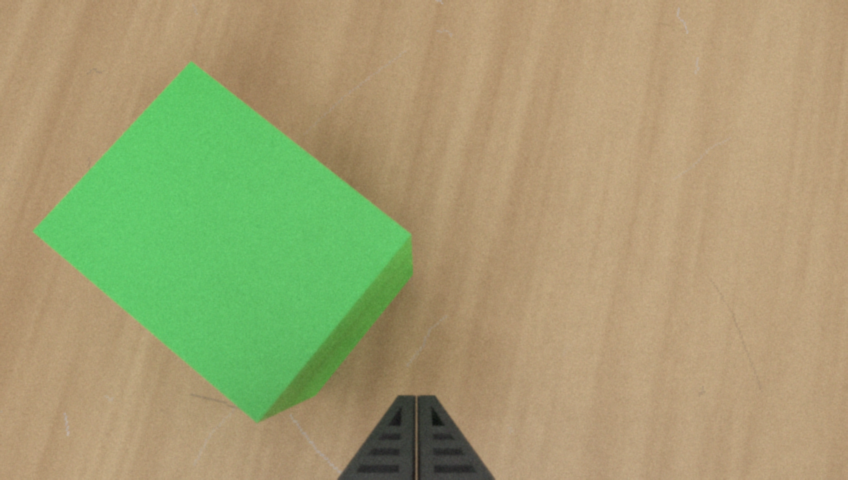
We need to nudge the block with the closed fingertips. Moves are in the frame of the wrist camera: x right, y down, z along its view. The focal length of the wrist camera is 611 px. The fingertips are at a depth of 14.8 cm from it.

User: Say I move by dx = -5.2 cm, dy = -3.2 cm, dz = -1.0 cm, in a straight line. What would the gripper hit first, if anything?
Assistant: The block
